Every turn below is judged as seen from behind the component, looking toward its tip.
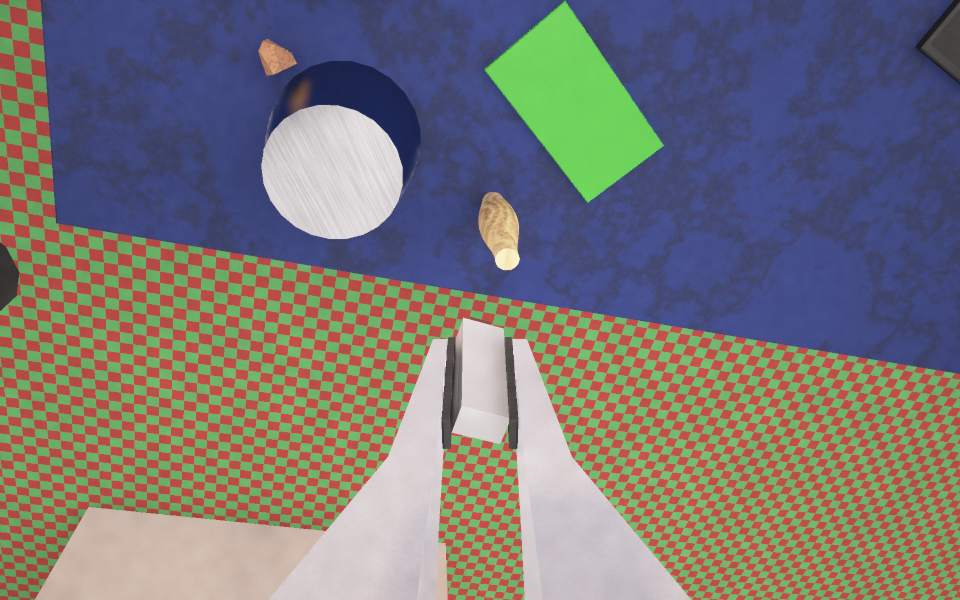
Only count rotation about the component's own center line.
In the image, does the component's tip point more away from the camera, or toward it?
Away

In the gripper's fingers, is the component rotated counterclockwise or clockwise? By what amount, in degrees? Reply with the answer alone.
Clockwise, 18°

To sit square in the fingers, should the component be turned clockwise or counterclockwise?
Counterclockwise
